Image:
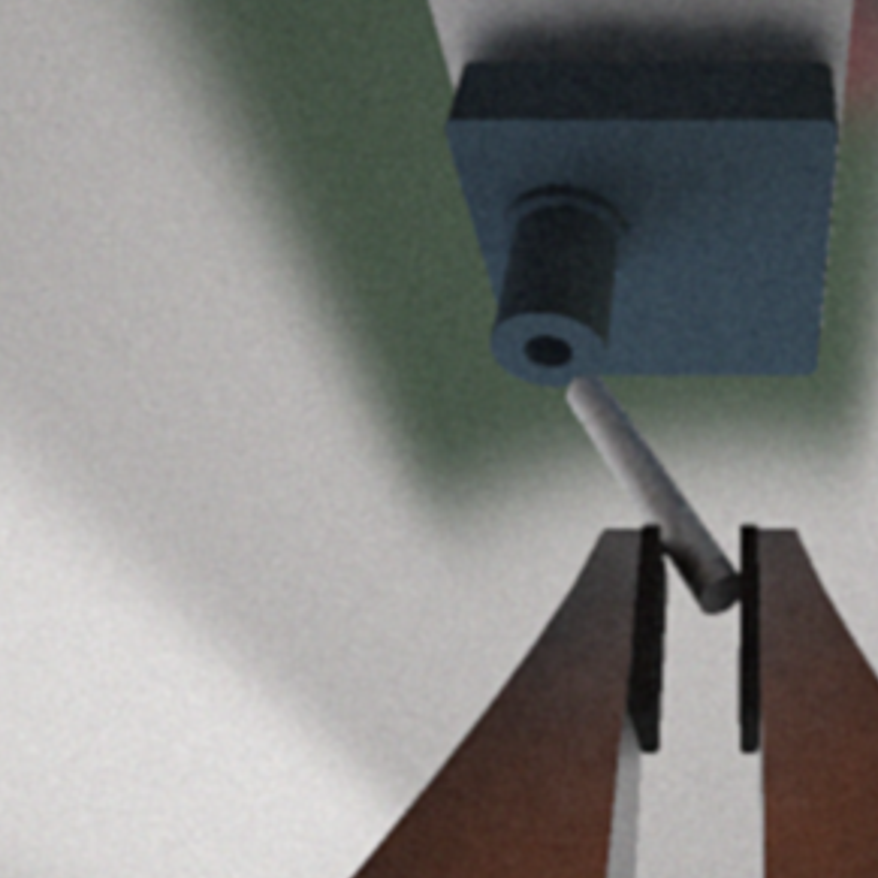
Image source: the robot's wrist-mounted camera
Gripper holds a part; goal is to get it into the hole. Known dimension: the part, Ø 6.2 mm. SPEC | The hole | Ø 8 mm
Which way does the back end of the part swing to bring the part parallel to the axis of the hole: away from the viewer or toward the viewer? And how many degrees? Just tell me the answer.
23° away
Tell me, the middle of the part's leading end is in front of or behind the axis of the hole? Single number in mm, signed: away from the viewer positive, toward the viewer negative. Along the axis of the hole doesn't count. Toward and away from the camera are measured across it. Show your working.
Leading end at (578, 379), hole at (548, 351)
Gap along the axis ≈ 10.0 mm
Pushed straight in, it lands at (584, 330)
Its miss has a component of 26.3 px toward the viewer
Scale that way ≈ 3.9 px/mm
Offset = 26.3 / 3.9 = 6.7 mm
Answer: -6.7
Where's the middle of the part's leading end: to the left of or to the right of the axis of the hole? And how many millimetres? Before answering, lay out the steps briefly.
Leading end at (578, 379), hole at (548, 351)
Gap along the axis ≈ 10.0 mm
Pushed straight in, it lands at (584, 330)
Its miss has a component of 32.7 px to the right
Scale that way ≈ 6.23 px/mm
Offset = 32.7 / 6.23 = 5.2 mm
Answer: 5.2 mm right
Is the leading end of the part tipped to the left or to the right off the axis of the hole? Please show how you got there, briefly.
Leading end at (578, 379)
30 mm back along its center line: (655, 495)
If it were straight, that would be at (555, 553)
The difference has a component of 87.6 px to the right
At about 7.48 px/mm, that's 87.6 / 7.48 = 11.7 mm
Its back end leans asin(11.7 / 30) = 23° that way, so its leading end points to the left
Answer: left
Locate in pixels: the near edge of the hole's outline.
(550, 336)
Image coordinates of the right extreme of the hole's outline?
(572, 355)
